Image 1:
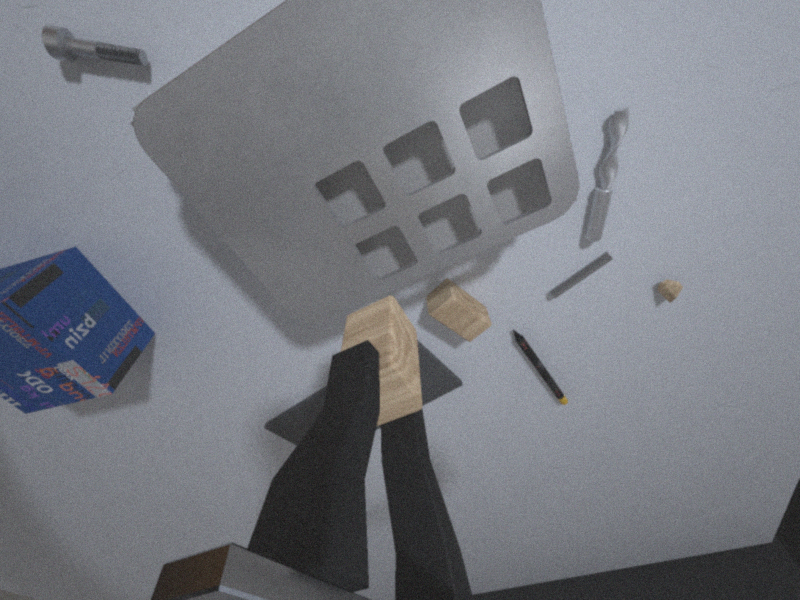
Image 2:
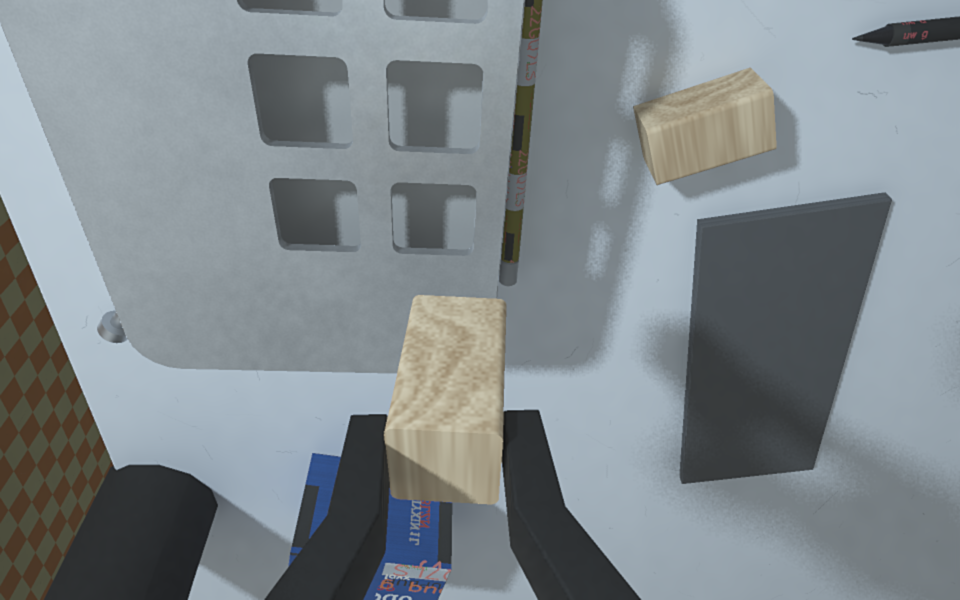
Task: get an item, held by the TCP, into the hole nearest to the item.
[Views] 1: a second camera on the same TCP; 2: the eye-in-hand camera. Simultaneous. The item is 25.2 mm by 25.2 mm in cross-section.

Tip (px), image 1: (382, 324)
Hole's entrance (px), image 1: (386, 254)
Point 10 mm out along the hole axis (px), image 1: (386, 264)
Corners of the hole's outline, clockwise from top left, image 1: (352, 245), (397, 223), (419, 263), (376, 282)
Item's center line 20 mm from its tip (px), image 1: (380, 353)
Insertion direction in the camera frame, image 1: [-0.03, -0.61, 0.79]
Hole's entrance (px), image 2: (433, 220)
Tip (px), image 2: (459, 332)
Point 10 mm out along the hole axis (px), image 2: (432, 237)
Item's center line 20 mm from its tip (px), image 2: (453, 384)
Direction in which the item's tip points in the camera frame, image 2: [0.05, -0.62, 0.78]
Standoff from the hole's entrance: 46 mm
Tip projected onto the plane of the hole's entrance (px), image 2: (459, 240)
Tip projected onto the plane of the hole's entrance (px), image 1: (382, 271)
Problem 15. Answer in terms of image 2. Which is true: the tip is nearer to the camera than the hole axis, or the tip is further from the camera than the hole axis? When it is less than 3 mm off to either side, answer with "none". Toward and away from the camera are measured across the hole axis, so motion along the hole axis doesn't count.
Further
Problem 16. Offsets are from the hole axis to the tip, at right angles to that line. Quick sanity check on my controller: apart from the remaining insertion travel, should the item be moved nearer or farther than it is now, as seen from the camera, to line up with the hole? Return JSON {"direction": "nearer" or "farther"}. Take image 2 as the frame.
{"direction": "nearer"}
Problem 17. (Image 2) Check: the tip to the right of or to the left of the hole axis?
Right
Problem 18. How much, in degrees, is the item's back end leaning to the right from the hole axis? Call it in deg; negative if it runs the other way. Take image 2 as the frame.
-4
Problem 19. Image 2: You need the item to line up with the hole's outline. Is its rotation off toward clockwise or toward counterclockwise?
It's off toward counterclockwise.
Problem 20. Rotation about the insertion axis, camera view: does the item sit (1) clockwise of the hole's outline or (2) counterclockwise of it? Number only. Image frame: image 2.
2
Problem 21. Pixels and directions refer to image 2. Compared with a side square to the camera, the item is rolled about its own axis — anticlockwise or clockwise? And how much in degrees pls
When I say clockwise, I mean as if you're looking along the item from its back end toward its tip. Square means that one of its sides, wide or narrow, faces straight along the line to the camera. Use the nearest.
Anticlockwise, 5°
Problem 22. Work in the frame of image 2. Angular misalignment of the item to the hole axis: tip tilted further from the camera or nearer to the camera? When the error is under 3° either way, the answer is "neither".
neither
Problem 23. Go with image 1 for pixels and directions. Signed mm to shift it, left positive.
-2 mm
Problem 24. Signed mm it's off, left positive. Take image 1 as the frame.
2 mm
